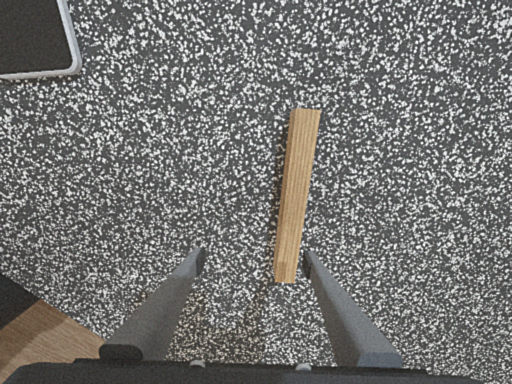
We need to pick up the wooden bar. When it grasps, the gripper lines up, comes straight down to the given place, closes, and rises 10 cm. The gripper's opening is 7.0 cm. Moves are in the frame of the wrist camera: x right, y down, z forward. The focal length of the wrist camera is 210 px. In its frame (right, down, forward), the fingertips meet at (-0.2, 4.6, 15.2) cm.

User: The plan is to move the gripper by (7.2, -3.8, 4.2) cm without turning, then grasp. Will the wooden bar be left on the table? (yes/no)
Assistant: yes

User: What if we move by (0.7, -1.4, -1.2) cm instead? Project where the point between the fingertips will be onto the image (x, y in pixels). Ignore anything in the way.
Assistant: (264, 240)

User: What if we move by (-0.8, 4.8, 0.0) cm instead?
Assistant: (243, 322)

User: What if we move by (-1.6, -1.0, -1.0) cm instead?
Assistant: (229, 245)

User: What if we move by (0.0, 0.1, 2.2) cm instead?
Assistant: (254, 249)
